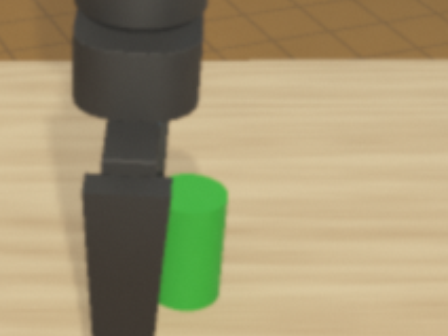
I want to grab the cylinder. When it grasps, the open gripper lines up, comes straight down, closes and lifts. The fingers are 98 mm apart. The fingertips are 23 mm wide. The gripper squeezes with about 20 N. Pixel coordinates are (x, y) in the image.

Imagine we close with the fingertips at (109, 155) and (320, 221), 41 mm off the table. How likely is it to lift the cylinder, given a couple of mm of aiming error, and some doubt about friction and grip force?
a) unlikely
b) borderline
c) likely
b
